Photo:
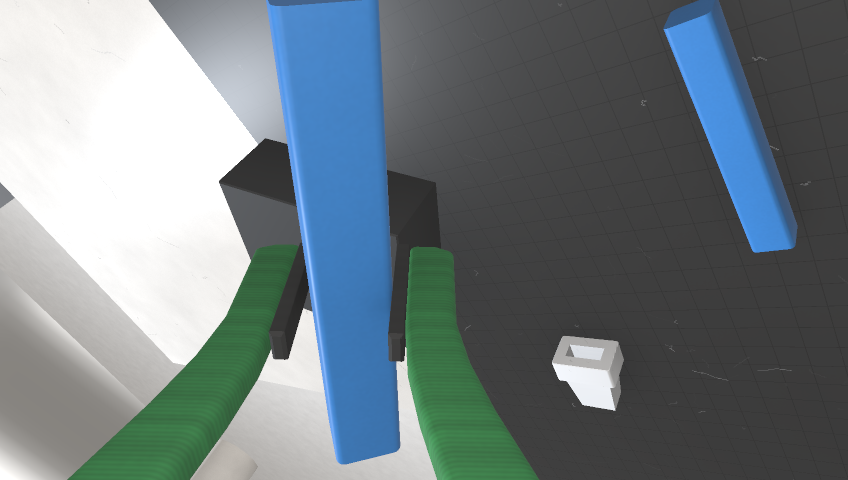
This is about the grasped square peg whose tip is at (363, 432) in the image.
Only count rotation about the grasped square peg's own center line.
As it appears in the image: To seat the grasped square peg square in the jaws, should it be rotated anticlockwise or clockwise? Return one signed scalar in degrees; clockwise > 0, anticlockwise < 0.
+17
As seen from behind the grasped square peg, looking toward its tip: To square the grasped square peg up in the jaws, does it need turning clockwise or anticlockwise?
Clockwise
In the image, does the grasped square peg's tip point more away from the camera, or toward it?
Away
